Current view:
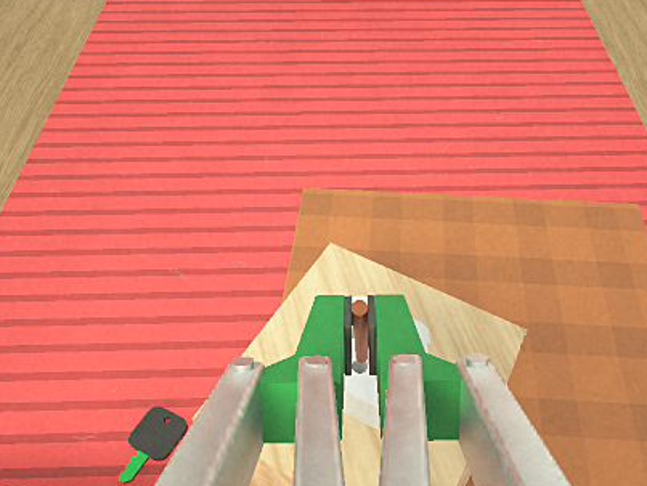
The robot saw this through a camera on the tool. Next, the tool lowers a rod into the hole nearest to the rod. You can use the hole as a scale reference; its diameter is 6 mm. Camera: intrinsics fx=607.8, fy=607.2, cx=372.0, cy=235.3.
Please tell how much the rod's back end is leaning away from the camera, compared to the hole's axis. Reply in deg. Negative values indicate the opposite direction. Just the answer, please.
-18
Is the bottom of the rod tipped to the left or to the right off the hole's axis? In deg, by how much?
0 deg
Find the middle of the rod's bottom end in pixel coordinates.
(361, 357)
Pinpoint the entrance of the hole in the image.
(359, 366)
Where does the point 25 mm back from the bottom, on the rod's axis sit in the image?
(361, 341)
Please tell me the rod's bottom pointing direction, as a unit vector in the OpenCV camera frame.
[-0.01, 0.39, 0.92]
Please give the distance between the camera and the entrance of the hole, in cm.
23.3 cm
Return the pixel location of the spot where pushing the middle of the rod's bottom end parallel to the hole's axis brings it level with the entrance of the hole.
(361, 367)
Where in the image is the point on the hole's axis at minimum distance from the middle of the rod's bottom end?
(359, 356)
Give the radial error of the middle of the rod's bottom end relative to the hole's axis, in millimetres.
0.8 mm
